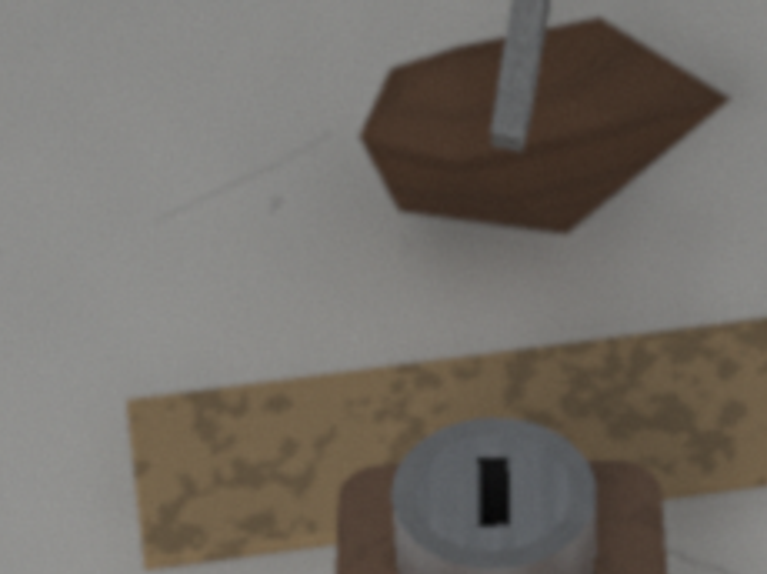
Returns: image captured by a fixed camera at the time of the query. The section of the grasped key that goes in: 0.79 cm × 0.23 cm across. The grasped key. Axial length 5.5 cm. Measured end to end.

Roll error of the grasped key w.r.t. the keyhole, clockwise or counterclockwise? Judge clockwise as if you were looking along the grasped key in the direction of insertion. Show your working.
Across its leading end, its midline runs from [494, 136] to [524, 143]
Matched to the keyhole, that would run from [494, 138] to [524, 141]
So it's rolled about 11° clockwise
So: clockwise
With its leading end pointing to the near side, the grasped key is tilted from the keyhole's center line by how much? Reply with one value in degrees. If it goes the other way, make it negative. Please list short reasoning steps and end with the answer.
Leading end at [509, 140]
10 mm back along its center line: [528, 24]
If it were straight, that would be at [507, 29]
The difference has a component of 6.0 px to the far side
At about 8.61 px/mm, that's 6.0 / 8.61 = 0.7 mm
Its back end leans asin(0.7 / 10) = 4° that way, so its leading end points to the near side
So: 4
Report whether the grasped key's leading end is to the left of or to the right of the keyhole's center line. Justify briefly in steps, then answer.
Leading end at [509, 140], keyhole at [493, 491]
Gap along the axis ≈ 38.9 mm
Pushed straight in, it lands at [515, 489]
Its miss has a component of 21.7 px right
Scale that way ≈ 11.16 px/mm
Offset = 21.7 / 11.16 = 1.9 mm
So: right
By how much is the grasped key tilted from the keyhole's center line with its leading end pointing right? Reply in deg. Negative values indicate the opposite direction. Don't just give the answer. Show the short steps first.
Leading end at [509, 140]
10 mm back along its center line: [528, 24]
If it were straight, that would be at [507, 29]
The difference has a component of 20.6 px right
At about 13.72 px/mm, that's 20.6 / 13.72 = 1.5 mm
Its back end leans asin(1.5 / 10) = 9° that way, so its leading end points left
So: -9
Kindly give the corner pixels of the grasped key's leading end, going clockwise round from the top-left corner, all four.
[497, 128], [526, 134], [521, 152], [492, 145]
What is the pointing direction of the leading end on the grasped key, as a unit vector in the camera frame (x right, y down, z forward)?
[-0.15, 0.63, 0.76]
